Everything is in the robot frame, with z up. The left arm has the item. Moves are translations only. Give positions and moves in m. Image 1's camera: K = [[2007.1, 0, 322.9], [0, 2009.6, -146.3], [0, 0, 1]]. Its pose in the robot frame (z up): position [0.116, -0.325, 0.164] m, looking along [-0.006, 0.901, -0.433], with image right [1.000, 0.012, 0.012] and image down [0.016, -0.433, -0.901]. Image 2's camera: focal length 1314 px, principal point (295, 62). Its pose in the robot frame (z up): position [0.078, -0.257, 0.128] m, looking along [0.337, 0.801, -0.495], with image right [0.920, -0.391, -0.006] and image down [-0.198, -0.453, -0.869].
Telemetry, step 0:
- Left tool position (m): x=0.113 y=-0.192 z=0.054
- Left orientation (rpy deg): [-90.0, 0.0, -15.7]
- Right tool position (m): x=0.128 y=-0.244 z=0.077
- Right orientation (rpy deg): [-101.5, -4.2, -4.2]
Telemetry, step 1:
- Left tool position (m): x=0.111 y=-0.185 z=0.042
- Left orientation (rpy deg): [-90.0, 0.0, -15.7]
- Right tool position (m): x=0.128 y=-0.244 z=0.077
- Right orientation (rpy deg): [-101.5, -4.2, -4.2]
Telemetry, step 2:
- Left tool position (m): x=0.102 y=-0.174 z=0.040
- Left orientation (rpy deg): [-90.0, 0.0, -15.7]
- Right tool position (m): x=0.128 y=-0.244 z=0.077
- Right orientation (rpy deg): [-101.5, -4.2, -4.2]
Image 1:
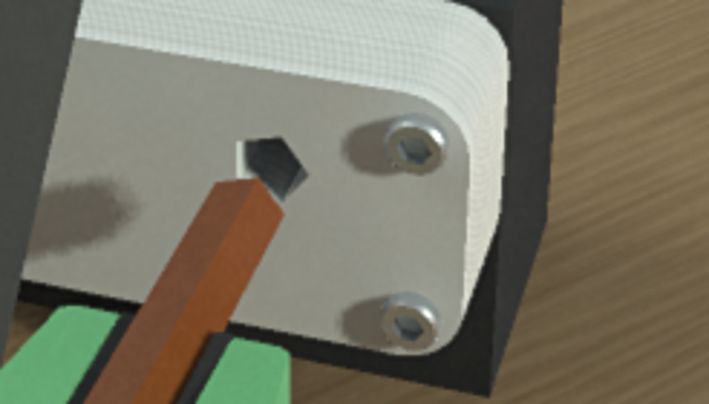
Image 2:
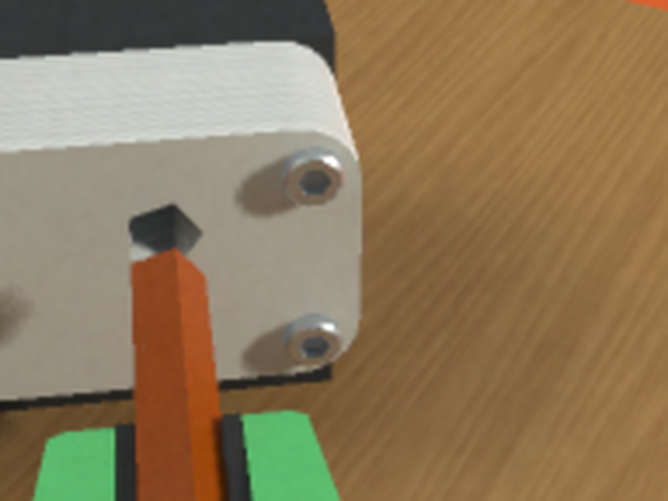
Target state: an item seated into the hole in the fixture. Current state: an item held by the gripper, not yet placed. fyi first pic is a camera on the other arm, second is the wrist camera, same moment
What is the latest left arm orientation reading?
[-90.0, 0.0, -15.7]
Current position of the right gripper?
x=0.128 y=-0.244 z=0.077
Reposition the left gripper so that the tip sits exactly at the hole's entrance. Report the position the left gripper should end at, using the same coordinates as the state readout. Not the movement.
x=0.104 y=-0.167 z=0.040
